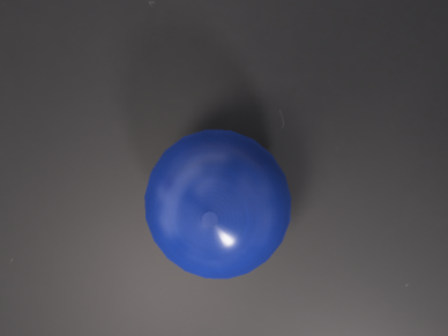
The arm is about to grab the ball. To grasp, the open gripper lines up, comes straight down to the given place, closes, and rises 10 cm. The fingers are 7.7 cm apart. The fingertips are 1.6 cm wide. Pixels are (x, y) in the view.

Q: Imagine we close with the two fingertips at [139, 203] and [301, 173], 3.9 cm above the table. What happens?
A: It's held firmly, and lifts cleanly.
